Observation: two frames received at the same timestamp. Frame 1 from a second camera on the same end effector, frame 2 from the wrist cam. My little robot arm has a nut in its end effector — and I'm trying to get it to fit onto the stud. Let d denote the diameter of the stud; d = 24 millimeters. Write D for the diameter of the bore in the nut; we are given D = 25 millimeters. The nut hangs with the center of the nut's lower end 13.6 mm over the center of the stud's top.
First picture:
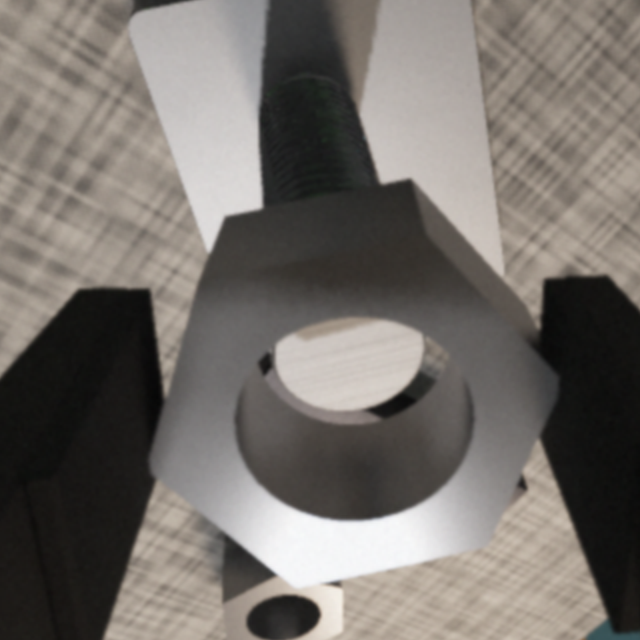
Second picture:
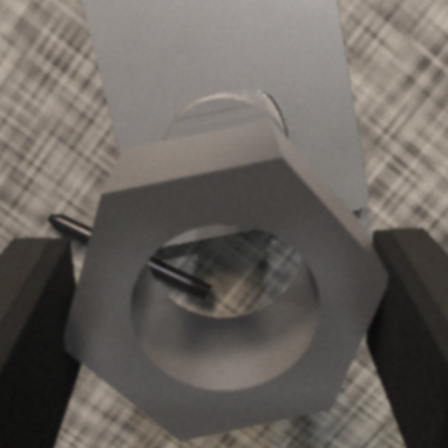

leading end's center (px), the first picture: (353, 339)
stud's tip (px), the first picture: (350, 353)
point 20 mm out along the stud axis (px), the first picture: (367, 447)
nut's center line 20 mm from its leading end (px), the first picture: (356, 424)
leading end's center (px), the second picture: (225, 249)
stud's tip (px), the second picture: (225, 161)
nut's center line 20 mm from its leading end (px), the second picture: (226, 310)
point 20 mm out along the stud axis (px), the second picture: (213, 176)
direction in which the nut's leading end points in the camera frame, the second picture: [-0.10, -0.40, 0.91]
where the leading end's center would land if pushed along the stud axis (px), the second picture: (231, 231)
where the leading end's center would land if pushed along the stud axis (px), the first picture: (342, 281)
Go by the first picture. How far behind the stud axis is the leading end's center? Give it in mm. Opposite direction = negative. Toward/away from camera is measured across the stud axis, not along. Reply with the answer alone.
-13
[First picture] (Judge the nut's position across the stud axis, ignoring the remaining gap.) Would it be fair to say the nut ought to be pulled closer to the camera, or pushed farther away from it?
pushed
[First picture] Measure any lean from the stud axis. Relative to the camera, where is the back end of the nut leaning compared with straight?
Toward the camera
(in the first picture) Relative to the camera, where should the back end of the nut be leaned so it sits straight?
Away from the camera
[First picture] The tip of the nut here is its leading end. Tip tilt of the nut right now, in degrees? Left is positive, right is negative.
-4°
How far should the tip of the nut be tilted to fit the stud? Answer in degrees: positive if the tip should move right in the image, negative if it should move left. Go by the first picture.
-4°
